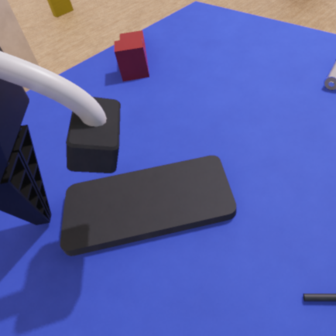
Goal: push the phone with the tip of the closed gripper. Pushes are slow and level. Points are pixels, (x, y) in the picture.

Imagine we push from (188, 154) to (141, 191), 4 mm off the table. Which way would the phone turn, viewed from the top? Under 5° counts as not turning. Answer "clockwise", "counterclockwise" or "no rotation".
no rotation
